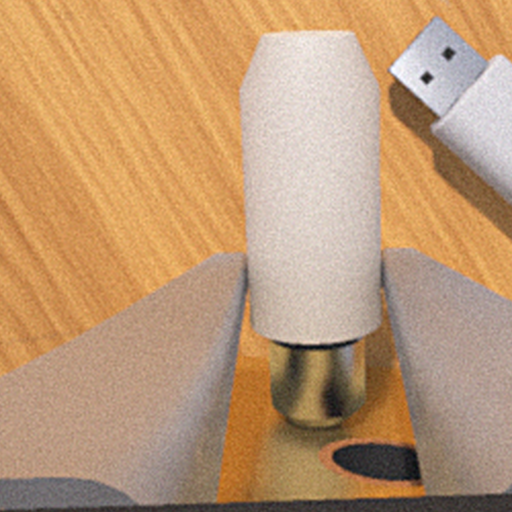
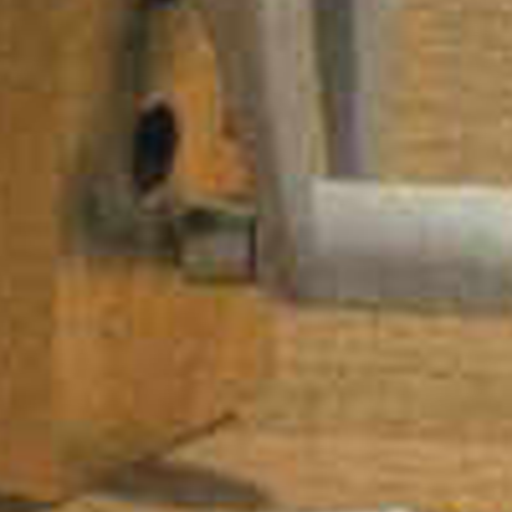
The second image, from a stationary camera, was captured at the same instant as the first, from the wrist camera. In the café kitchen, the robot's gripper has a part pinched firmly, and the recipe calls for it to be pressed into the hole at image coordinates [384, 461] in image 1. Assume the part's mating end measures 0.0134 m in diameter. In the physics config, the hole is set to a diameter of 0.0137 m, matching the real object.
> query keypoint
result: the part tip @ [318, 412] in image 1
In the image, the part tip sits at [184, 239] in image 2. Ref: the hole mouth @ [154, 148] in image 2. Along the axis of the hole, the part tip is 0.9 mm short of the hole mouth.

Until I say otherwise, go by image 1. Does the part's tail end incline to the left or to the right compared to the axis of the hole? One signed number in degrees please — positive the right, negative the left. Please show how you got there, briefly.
Tip at [318, 412]
50 mm back along its center line: [308, 58]
If it were straight, that would be at [350, 58]
The difference has a component of 38.8 px to the left
At about 7.51 px/mm, that's 38.8 / 7.51 = 5.2 mm
Its tail end leans asin(5.2 / 50) = 6° that way, so its tip points to the right
=> -6
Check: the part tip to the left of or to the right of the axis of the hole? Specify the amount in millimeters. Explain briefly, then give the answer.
Tip at [318, 412], hole at [384, 461]
Gap along the axis ≈ 0.9 mm
Pushed straight in, it lands at [318, 418]
Its miss has a component of 69.8 px to the left
Scale that way ≈ 7.36 px/mm
Offset = 69.8 / 7.36 = 9.5 mm
=> 9.5 mm left
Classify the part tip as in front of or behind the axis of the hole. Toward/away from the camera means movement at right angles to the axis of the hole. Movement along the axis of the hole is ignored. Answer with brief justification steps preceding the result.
Image 1: tip at [318, 412], hole at [384, 461]
Image 2: tip at [184, 239], hole at [154, 148]
Let g be the gap along the axis, d the offset away from image 1's camera, and s the offset to the right in image 1
s ≈ -9.5 mm
In image 1 it looks 5.7 mm out along the axis: 0.94 g + 0.34 d + 0.01 s = 5.7
In image 2 it looks 12.2 mm across the axis (down is positive): 0.98 d + 0.22 s = 12.2
Solving: g = 0.9 mm, d = 14.6 mm
=> Behind
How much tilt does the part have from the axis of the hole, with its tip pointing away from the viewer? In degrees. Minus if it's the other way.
7
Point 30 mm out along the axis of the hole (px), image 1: [407, 231]
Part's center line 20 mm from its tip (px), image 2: [320, 246]
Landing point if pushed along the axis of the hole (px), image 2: [178, 238]
